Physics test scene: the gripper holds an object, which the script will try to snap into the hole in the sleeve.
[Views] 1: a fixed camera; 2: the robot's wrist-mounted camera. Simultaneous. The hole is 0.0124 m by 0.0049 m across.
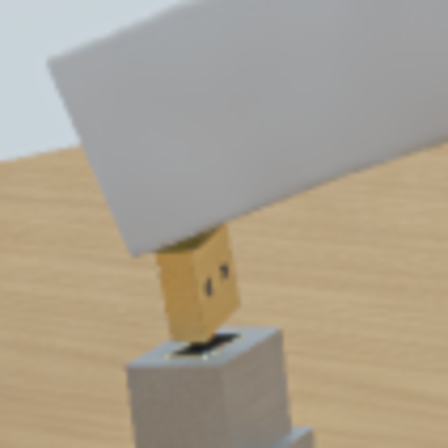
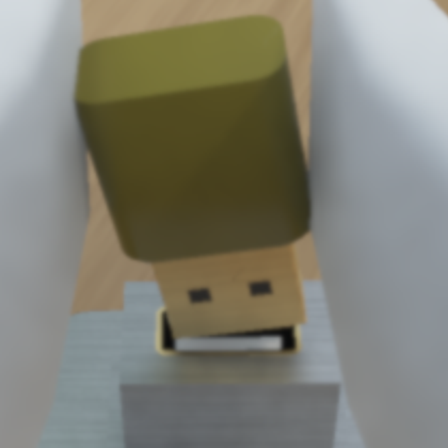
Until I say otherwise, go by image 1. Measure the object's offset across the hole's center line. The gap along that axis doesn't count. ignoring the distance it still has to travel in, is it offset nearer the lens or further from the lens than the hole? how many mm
further from the lens, 0.9 mm

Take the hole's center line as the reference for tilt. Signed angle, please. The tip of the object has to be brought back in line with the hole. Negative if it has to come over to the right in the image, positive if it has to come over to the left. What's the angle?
3.7°

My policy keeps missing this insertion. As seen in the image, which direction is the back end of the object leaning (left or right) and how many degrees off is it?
Left, 3.7 degrees

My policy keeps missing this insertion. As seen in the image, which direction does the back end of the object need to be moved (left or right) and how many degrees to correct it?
Right, 3.7 degrees

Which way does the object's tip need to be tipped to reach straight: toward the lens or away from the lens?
Toward the lens, by 9.5°.

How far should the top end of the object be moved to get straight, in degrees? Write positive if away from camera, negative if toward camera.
+9.5°

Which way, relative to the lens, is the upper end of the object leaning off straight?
Toward the lens
